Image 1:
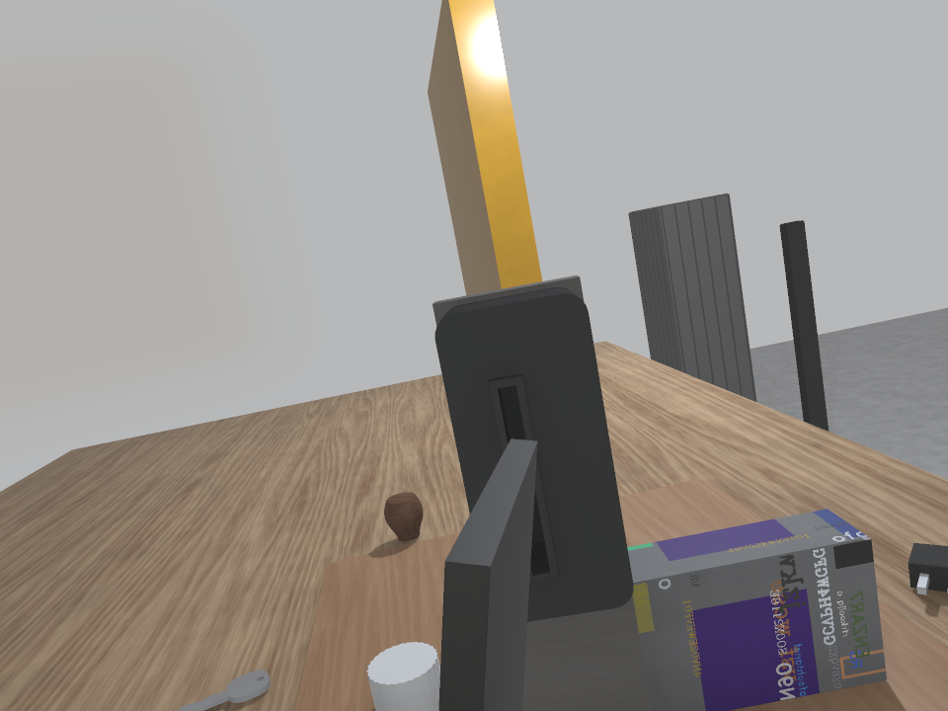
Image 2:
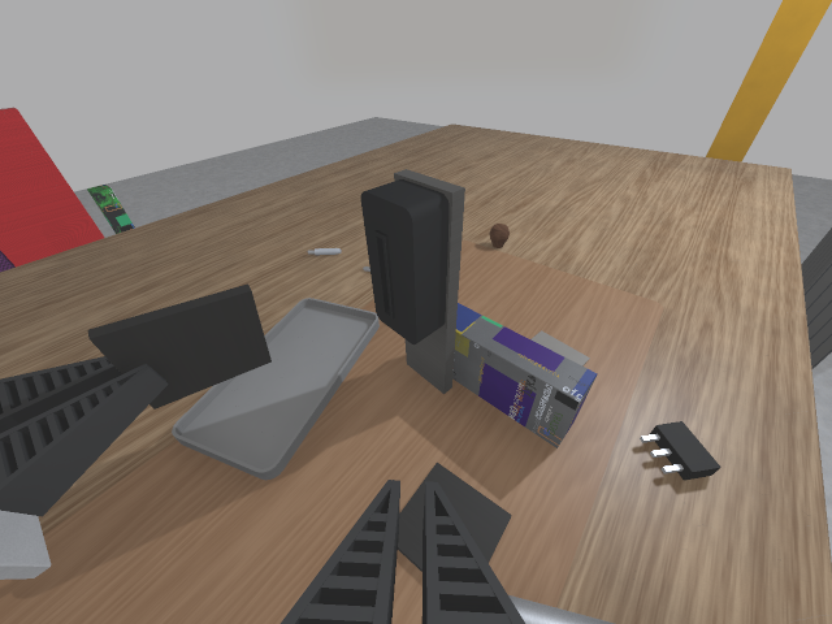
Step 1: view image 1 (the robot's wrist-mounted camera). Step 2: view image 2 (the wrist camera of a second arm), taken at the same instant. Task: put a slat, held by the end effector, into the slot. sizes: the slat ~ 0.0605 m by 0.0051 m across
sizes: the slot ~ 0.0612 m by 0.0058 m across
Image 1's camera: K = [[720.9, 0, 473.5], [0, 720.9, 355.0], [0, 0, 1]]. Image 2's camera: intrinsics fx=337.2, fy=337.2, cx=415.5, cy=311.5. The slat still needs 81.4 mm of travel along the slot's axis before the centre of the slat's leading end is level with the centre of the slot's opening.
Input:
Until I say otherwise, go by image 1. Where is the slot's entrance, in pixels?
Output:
[524, 482]
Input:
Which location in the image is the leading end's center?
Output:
[516, 590]
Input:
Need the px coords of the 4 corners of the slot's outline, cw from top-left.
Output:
[497, 388], [516, 385], [550, 572], [532, 575]
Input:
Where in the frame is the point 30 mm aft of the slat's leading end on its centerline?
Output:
[493, 673]
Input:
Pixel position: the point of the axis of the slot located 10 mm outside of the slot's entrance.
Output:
[525, 493]
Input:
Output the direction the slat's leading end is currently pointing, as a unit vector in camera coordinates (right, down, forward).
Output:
[0.17, -0.11, 0.98]
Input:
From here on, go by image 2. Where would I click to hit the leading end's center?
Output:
[261, 327]
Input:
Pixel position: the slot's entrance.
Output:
[383, 279]
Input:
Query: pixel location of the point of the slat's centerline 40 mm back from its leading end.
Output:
[175, 357]
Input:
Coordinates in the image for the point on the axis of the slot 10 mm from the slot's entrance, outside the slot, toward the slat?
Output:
[371, 285]
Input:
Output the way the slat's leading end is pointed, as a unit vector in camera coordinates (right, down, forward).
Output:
[0.81, -0.34, 0.48]
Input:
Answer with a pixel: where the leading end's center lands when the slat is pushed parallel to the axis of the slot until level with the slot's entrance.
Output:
[380, 268]
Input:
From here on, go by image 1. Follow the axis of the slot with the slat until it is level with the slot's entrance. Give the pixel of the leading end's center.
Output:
[511, 463]
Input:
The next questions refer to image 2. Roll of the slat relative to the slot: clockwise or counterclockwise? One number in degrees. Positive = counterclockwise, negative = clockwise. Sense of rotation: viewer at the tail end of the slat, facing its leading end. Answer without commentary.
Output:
-13
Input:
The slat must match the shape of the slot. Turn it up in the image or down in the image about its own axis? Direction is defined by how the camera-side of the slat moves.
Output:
up
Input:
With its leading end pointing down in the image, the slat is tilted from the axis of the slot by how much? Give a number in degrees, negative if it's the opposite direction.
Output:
8
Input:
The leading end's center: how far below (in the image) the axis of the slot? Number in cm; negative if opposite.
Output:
-0.72
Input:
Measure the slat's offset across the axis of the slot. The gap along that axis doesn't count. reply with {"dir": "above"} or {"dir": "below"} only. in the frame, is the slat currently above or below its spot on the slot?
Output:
{"dir": "above"}
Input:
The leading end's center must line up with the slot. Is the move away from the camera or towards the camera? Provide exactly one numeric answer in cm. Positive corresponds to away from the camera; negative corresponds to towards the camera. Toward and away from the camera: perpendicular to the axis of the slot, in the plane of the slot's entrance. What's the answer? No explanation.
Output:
0.20
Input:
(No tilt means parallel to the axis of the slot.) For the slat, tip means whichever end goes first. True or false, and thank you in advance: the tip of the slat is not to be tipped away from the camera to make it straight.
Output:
False
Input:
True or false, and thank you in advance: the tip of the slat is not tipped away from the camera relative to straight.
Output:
True
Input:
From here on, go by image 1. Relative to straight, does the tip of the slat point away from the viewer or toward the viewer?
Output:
away
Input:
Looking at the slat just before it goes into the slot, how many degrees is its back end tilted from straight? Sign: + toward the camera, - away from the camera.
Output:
+3°
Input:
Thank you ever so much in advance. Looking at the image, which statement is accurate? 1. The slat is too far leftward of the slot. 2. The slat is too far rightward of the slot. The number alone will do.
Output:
1
